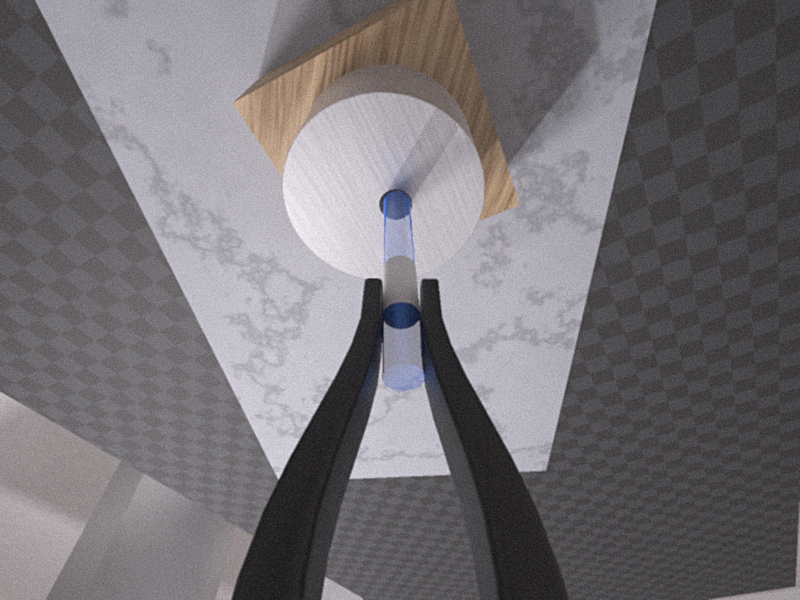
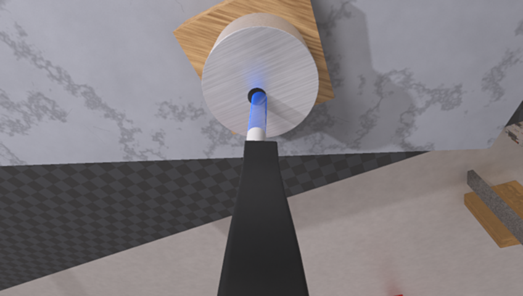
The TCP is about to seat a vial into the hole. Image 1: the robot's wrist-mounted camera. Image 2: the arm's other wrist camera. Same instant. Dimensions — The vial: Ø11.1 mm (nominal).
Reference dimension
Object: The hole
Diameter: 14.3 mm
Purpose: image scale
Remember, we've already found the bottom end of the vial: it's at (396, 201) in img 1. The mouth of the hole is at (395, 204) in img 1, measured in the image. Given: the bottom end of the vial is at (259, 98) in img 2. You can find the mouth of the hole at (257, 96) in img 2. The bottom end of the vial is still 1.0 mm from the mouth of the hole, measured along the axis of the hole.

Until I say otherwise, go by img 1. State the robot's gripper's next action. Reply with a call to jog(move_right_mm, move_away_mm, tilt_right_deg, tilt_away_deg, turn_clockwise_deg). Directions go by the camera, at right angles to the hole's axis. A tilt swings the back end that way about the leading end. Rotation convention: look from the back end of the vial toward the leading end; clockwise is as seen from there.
jog(-0.5, 1.9, -2, -2, 0)
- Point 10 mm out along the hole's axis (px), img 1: (395, 216)
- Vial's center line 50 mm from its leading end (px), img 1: (399, 275)
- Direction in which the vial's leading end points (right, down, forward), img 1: [-0.03, -0.66, 0.75]
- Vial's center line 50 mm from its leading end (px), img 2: (256, 138)
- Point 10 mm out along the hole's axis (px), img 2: (256, 103)
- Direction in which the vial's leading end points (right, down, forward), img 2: [0.04, -0.65, 0.76]
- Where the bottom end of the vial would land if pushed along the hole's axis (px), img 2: (259, 97)
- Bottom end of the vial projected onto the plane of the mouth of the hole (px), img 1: (396, 200)
